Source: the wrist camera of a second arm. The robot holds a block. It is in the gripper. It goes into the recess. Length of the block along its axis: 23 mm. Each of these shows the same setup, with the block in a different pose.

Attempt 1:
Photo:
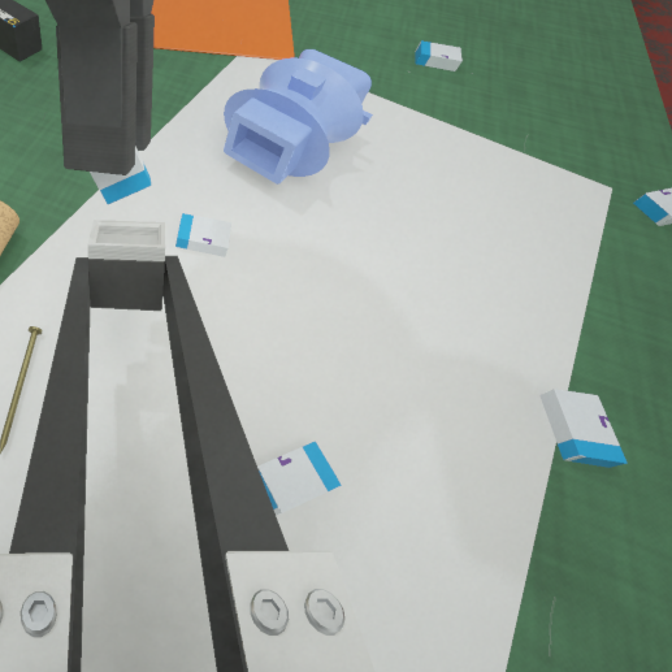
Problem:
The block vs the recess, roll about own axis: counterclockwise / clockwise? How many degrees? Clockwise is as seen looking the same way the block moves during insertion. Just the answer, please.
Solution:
counterclockwise, 5°
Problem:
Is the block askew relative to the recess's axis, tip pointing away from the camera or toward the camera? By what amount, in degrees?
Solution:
toward, 1°
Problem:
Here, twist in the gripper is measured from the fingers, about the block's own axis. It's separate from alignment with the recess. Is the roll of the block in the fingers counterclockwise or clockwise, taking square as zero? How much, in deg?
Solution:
counterclockwise, 15°
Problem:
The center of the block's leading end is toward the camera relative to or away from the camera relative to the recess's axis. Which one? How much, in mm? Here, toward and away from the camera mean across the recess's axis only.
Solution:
away, 6.3 mm
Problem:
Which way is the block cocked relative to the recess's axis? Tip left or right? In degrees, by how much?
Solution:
right, 26°
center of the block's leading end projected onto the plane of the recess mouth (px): (128, 223)

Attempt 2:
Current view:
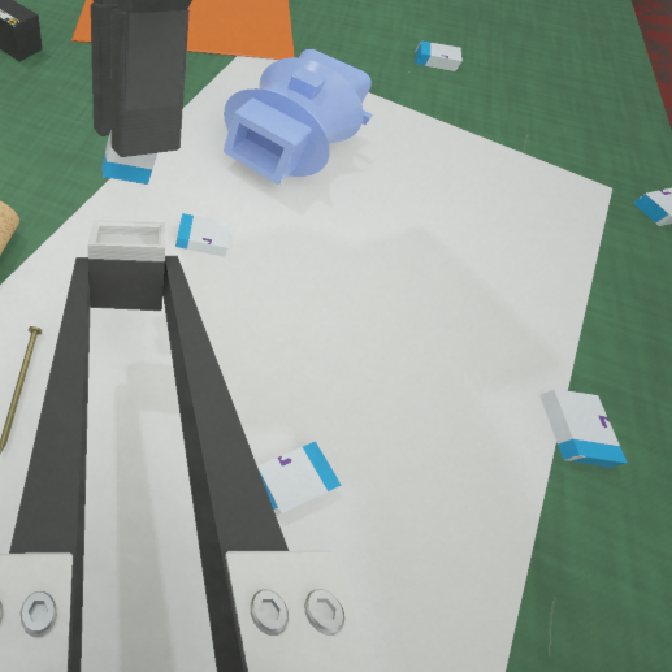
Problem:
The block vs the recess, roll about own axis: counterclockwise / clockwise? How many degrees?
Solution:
counterclockwise, 9°
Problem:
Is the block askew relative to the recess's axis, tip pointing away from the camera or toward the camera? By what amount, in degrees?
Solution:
away, 2°
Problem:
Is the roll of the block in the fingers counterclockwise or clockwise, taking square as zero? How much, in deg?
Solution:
clockwise, 13°
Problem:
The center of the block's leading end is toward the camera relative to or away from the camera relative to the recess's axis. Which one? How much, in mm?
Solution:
away, 14.5 mm
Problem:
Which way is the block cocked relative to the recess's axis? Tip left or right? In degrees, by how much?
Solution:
left, 13°
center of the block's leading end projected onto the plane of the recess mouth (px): (124, 211)

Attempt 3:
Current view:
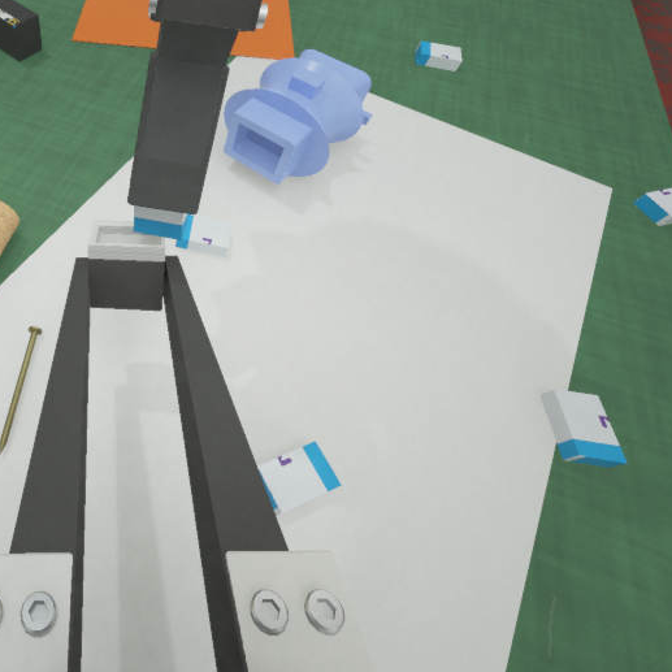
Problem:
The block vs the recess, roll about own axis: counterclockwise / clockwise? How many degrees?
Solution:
clockwise, 15°
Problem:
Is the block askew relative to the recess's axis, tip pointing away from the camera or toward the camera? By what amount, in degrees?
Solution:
away, 5°
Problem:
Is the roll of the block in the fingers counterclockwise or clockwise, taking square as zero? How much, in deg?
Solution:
clockwise, 15°
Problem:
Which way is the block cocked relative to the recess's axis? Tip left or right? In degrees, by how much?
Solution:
0°
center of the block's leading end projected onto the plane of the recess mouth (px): (159, 233)

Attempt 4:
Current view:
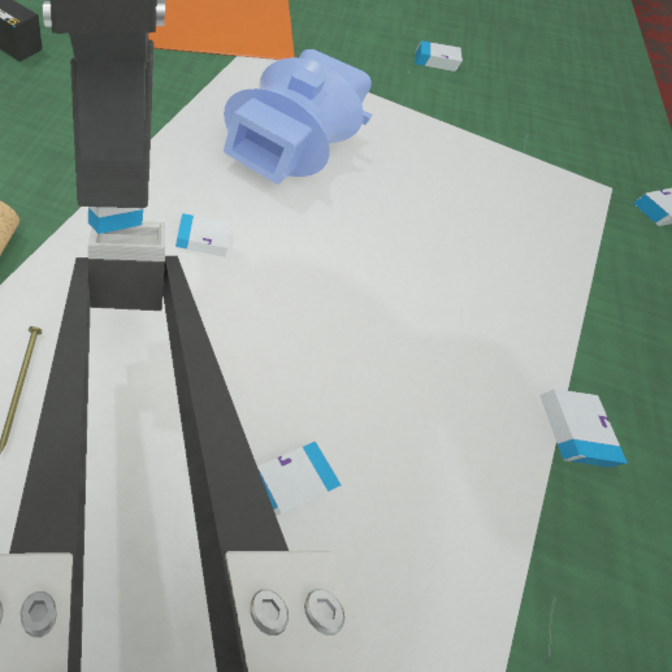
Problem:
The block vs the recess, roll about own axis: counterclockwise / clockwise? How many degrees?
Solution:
counterclockwise, 31°
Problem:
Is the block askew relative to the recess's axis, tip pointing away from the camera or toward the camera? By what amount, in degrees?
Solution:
toward, 1°
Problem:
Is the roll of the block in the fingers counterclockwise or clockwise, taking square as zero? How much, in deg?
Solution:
counterclockwise, 31°
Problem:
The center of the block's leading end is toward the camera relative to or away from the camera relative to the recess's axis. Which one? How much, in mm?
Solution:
toward, 1.8 mm
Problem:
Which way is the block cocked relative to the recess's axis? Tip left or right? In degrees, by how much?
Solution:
left, 3°
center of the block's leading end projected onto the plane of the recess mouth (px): (115, 235)

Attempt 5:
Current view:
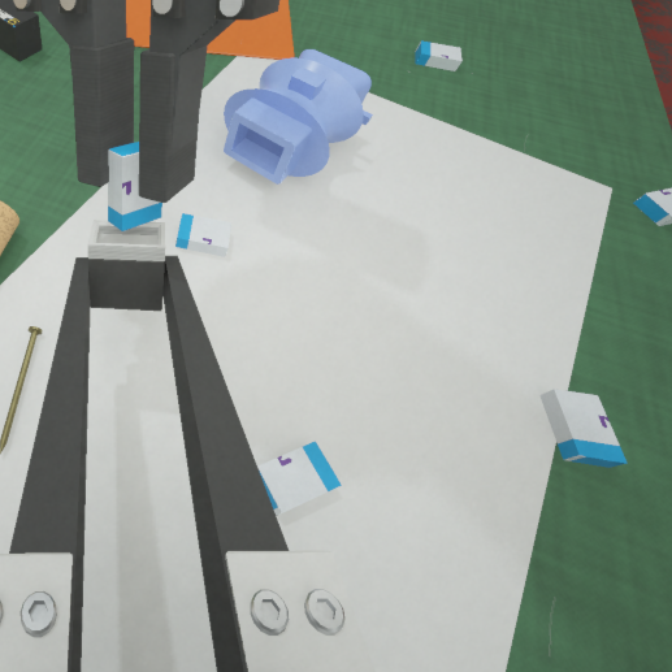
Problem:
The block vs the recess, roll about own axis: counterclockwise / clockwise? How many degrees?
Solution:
counterclockwise, 39°
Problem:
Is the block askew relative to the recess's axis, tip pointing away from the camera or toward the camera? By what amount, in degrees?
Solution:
0°
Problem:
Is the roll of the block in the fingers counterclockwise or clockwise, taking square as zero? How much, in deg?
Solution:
clockwise, 23°
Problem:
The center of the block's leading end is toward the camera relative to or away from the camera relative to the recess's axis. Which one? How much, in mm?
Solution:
toward, 0.1 mm
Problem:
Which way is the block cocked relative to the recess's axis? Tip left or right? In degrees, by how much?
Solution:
0°
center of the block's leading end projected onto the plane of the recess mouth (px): (134, 233)

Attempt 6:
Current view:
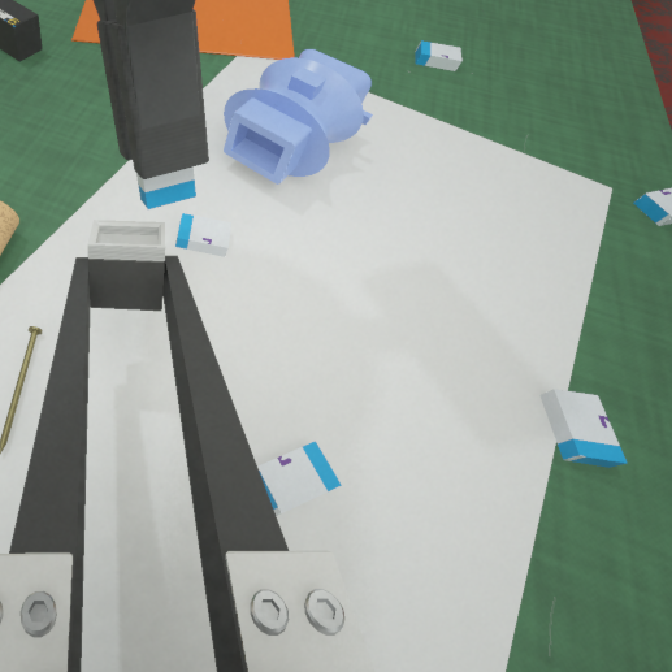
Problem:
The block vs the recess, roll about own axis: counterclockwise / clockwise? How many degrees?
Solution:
counterclockwise, 18°
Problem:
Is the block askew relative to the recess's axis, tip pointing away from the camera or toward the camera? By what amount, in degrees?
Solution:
0°
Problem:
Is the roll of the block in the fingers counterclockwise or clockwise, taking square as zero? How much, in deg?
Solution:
0°
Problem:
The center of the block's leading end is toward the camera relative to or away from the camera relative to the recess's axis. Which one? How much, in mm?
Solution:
toward, 0.1 mm
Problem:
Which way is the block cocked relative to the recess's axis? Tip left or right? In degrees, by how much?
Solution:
right, 10°
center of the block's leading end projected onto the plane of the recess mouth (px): (166, 234)

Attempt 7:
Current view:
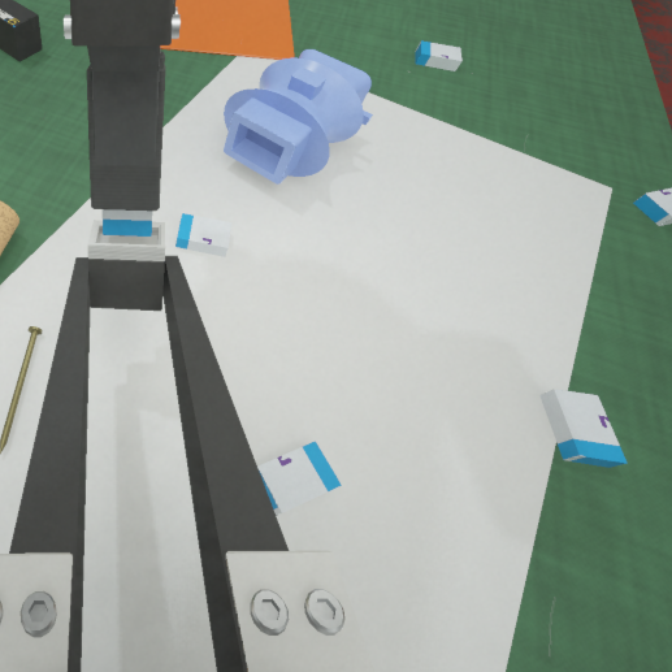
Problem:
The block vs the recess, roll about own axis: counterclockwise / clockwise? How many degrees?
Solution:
0°
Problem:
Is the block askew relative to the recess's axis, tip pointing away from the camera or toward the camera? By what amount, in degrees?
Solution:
0°
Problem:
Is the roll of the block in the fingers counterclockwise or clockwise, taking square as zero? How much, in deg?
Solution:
0°
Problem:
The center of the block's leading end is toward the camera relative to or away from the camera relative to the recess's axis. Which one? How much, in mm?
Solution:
0.0 mm
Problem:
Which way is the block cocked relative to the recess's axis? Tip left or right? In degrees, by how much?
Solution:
0°
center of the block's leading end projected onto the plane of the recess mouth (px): (127, 233)

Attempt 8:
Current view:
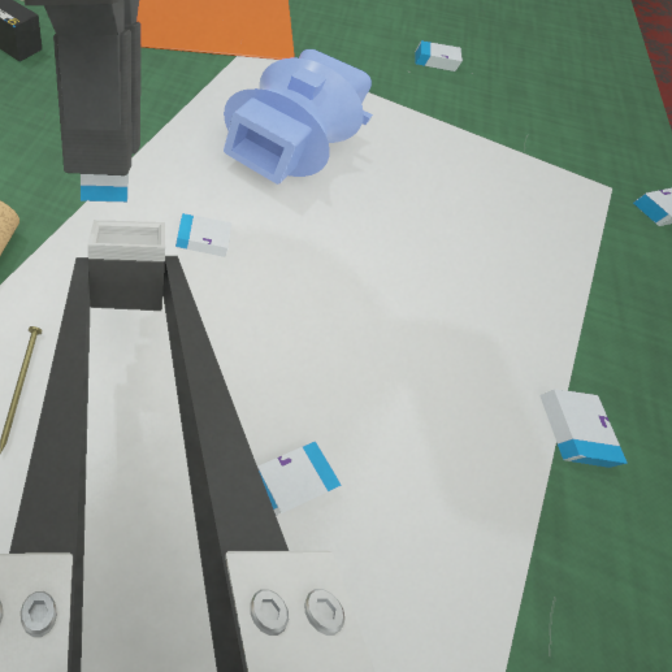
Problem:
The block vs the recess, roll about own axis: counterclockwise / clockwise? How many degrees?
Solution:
counterclockwise, 2°
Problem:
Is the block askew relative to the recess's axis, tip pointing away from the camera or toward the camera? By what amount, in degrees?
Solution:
away, 1°
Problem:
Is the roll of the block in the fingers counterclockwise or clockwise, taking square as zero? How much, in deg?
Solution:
counterclockwise, 8°
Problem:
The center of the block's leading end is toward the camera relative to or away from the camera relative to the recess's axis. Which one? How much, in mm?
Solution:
away, 10.3 mm
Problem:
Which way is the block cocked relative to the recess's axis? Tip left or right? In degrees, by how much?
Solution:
left, 2°
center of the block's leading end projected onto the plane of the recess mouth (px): (105, 217)
